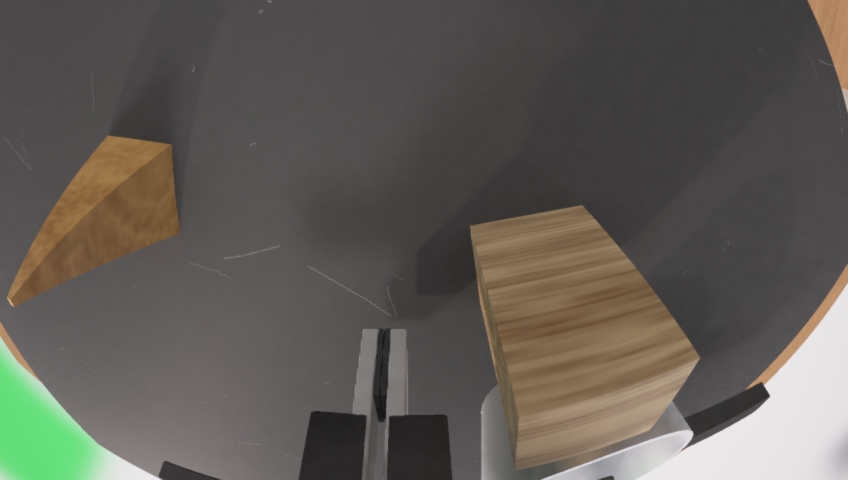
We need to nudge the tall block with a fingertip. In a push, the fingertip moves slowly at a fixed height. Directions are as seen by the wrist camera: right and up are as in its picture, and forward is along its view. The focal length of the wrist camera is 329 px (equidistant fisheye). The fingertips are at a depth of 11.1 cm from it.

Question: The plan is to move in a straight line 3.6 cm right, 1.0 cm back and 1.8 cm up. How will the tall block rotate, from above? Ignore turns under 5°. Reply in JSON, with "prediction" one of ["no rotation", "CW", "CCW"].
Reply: {"prediction": "no rotation"}
